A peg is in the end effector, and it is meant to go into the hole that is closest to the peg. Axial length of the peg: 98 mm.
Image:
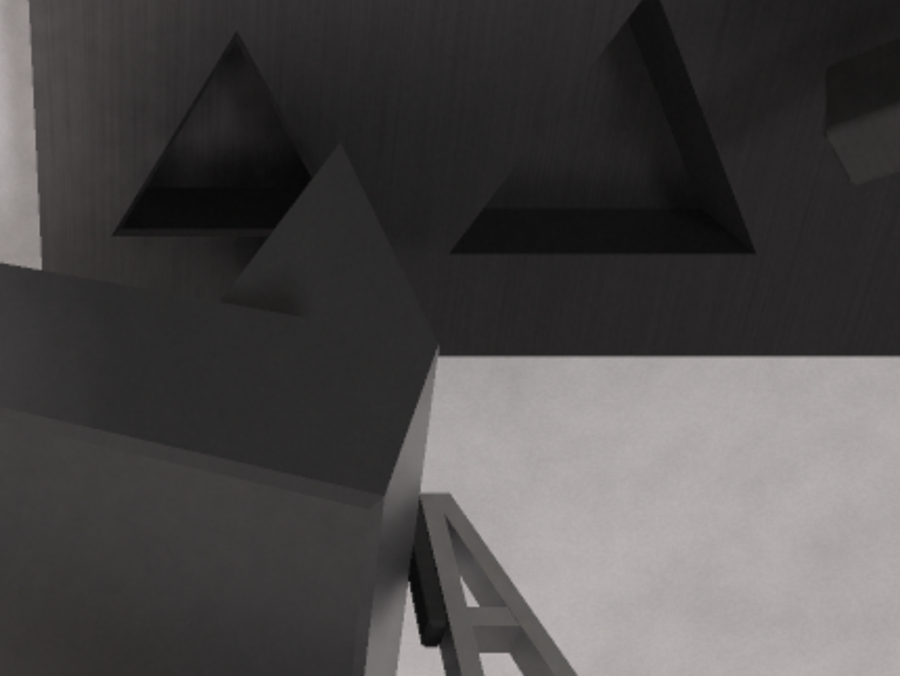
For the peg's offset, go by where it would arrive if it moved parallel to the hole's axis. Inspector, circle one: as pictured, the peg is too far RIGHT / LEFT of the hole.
Right
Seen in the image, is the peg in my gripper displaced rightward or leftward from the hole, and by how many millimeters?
Rightward, 13 mm
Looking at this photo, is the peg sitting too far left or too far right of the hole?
It's sitting too far right.
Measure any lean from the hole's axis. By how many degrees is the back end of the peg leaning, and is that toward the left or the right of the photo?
21°, toward the left.
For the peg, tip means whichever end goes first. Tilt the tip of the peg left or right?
Left
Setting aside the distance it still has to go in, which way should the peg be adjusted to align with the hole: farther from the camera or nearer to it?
Nearer
